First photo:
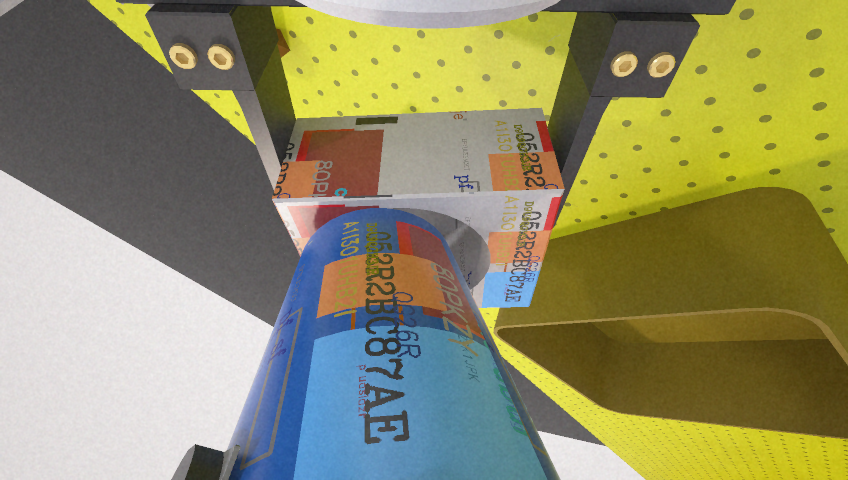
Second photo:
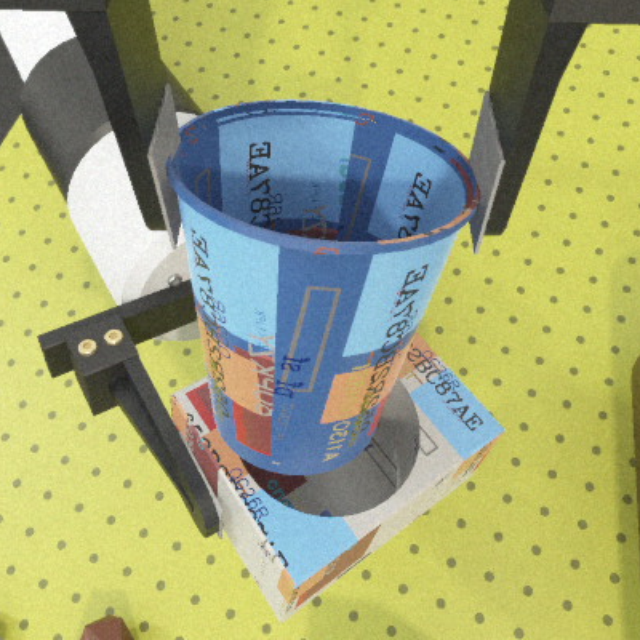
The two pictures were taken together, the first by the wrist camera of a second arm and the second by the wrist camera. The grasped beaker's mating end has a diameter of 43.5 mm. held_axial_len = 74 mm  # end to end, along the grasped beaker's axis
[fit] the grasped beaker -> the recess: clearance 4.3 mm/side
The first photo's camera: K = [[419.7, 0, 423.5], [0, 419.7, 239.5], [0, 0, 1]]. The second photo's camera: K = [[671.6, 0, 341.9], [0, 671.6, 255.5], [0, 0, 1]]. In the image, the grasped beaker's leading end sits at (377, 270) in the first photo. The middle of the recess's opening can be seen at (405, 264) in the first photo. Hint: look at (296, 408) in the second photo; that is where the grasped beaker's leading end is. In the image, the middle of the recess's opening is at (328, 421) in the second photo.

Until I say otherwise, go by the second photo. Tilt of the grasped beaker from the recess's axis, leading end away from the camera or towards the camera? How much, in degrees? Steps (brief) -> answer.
Leading end at (296, 408)
50 mm back along its center line: (314, 253)
If it were straight, that would be at (321, 295)
The difference has a component of 43.6 px away from the camera
At about 3.5 px/mm, that's 43.6 / 3.5 = 12.5 mm
Its rear end leans asin(12.5 / 50) = 14° that way, so its leading end points towards the camera
Answer: Towards, 14°

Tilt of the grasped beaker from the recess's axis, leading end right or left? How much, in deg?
Right, 5°
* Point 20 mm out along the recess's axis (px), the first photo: (403, 323)
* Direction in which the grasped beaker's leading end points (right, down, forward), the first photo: [-0.12, -0.62, 0.77]
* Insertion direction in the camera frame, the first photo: [0.01, -0.79, 0.61]
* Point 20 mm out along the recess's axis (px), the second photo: (339, 385)
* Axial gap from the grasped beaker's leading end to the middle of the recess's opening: 5.8 mm
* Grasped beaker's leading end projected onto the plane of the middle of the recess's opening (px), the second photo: (293, 418)
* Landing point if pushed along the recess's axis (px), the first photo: (379, 253)
